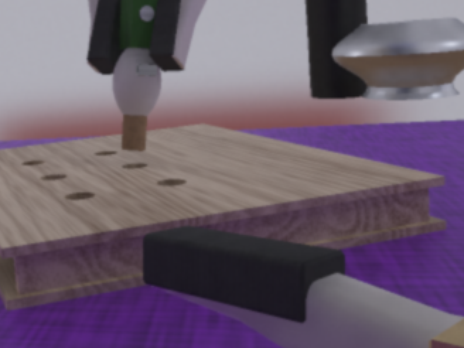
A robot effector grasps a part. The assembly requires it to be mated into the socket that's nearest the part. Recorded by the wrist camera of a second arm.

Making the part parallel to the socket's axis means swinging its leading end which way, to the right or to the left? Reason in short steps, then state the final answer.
Leading end at [133, 150]
50 mm back along its center line: [140, 9]
If it were straight, that would be at [122, 8]
The difference has a component of 18.1 px to the right
At about 2.86 px/mm, that's 18.1 / 2.86 = 6.3 mm
Its back end leans asin(6.3 / 50) = 7° that way, so its leading end points to the left
=> right
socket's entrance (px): [134, 165]
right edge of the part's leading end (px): [144, 150]
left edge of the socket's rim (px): [121, 166]
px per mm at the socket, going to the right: 2.9
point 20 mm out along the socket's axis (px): [130, 109]
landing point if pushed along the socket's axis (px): [134, 163]
